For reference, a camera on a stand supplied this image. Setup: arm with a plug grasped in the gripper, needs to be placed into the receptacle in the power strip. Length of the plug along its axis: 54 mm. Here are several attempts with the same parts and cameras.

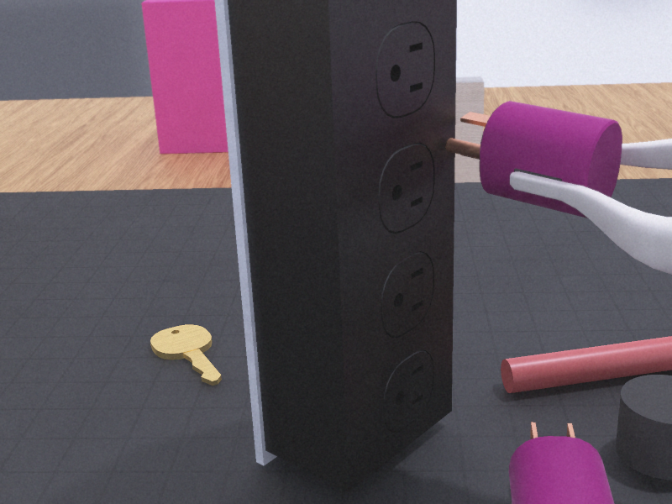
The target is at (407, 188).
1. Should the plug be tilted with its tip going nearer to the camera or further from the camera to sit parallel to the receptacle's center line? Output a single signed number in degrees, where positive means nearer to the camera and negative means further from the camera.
-4

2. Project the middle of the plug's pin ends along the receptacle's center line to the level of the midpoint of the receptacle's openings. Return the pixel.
(454, 138)

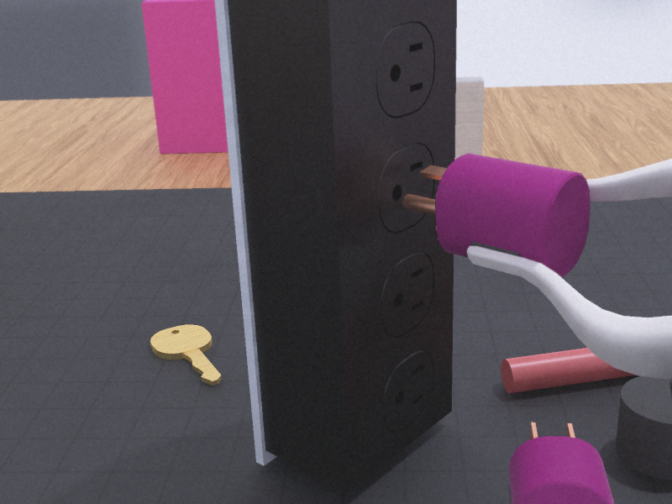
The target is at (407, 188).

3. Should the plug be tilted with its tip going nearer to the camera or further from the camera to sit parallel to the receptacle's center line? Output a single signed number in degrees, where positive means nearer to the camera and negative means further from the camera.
0

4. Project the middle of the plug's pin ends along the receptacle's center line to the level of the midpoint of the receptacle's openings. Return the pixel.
(401, 190)

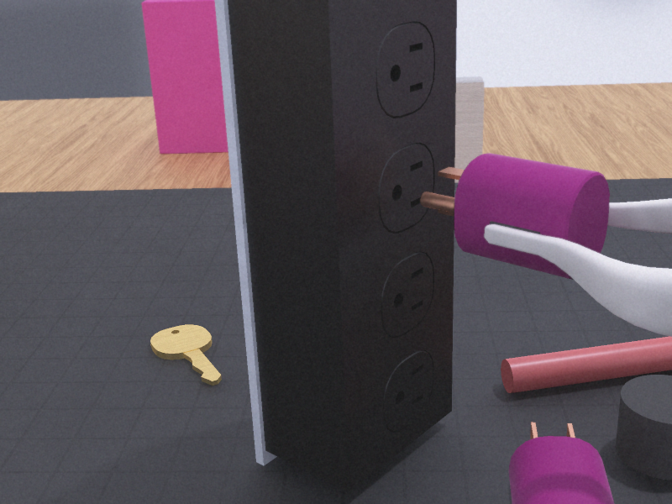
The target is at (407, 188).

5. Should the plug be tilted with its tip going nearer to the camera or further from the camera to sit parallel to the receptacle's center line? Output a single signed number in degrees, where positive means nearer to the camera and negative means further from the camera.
0

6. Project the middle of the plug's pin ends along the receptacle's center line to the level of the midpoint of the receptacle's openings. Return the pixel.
(407, 188)
